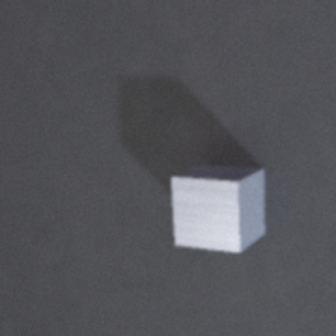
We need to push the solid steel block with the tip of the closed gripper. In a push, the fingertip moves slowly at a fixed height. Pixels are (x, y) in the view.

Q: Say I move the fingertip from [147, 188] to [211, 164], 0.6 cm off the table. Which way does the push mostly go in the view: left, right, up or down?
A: right

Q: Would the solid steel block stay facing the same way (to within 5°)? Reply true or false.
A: false
